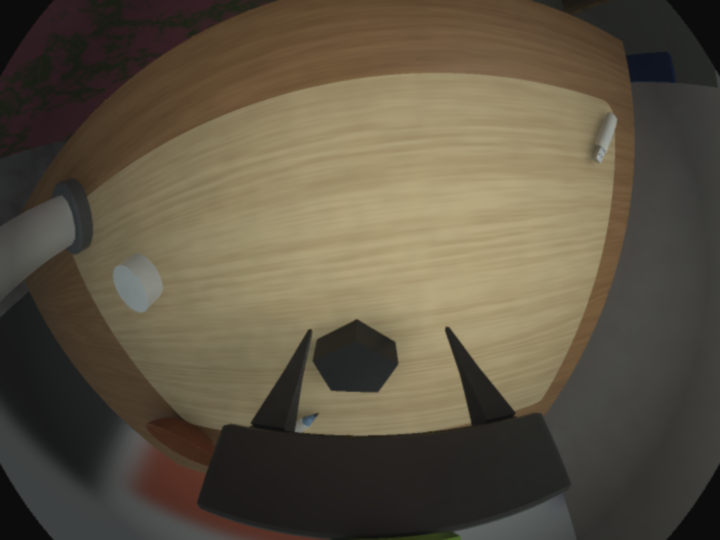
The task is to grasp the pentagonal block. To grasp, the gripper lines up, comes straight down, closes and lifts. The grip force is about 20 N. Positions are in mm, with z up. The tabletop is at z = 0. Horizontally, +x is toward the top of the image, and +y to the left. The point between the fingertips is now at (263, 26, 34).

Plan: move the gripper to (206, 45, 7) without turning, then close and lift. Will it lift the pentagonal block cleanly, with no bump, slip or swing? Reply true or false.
true

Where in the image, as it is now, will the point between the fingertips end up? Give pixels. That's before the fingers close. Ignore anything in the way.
(355, 357)

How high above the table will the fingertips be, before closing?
7 mm

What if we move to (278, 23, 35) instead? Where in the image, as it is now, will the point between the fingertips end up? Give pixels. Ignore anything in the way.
(385, 315)

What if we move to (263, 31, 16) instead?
(372, 315)

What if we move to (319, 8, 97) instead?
(442, 328)

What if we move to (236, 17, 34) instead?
(390, 356)
